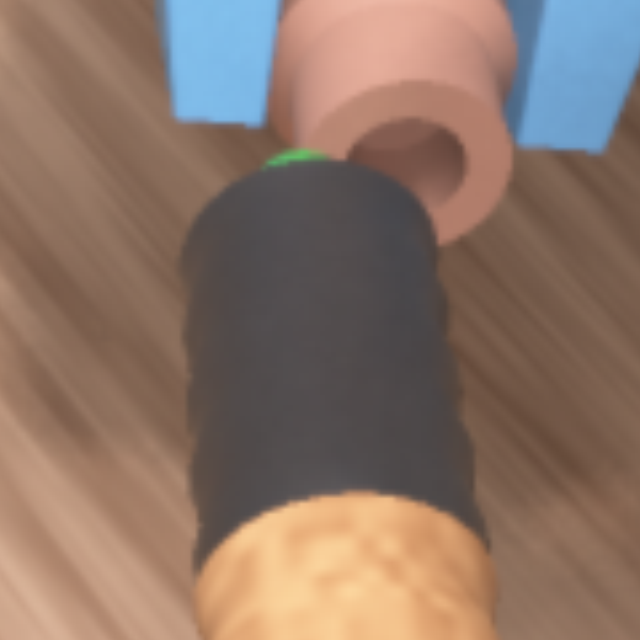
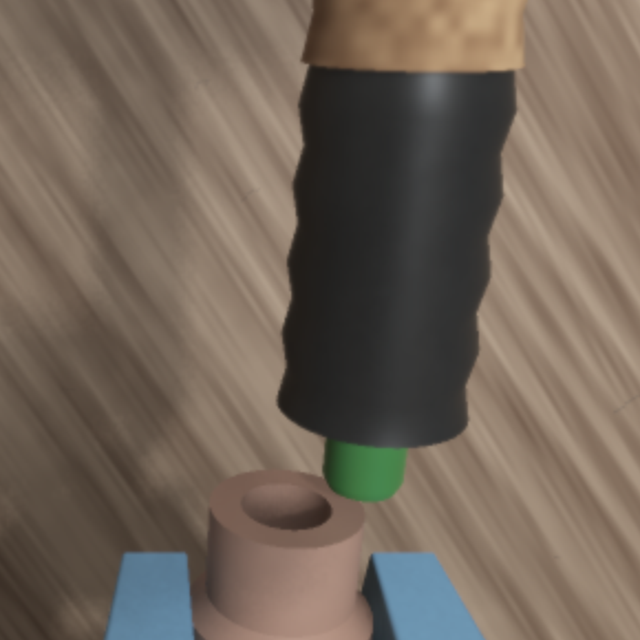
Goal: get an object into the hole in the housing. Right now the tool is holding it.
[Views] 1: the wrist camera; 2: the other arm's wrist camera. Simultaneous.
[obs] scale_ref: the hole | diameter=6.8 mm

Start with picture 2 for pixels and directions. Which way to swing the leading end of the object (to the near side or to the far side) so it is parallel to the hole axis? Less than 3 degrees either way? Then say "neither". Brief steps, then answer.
Leading end at [361, 485]
30 mm back along its center line: [407, 75]
If it were straight, that would be at [406, 75]
The difference has a component of 0.0 px to the far side
At about 1.36 px/mm, that's 0.0 / 1.36 = 0.0 mm
Its rear end leans asin(0.0 / 30) = 0° that way
Answer: neither
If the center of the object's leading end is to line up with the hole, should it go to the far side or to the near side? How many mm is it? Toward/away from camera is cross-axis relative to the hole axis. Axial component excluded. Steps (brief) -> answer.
Picture 2: leading end at [361, 485], hole at [286, 506]
Picture 1: leading end at [300, 188], hole at [404, 169]
Let g be the gap along the axis, d the offset away from picture 2's camera, and s the offset to the right in picture 2
s ≈ 5.4 mm
In picture 2 it looks 2.2 mm out along the axis: 0.87 g + 0.5 d - 0.02 s = 2.2
In picture 1 it looks -5.7 mm across the axis (right is positive): -0.55 d - 0.83 s = -5.7
Solving: g = 1.4 mm, d = 2.2 mm
Answer: Near side, 2.2 mm
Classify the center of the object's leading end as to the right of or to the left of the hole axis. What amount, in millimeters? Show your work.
Leading end at [361, 485], hole at [286, 506]
Gap along the axis ≈ 1.4 mm
Pushed straight in, it lands at [359, 501]
Its miss has a component of 72.5 px right
Scale that way ≈ 13.49 px/mm
Offset = 72.5 / 13.49 = 5.4 mm
Answer: Right, 5.4 mm
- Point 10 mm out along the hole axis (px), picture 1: [423, 286]
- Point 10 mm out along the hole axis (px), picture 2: [295, 384]
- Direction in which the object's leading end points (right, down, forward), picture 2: [0.00, 0.93, 0.36]
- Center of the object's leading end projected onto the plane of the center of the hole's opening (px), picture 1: [298, 173]
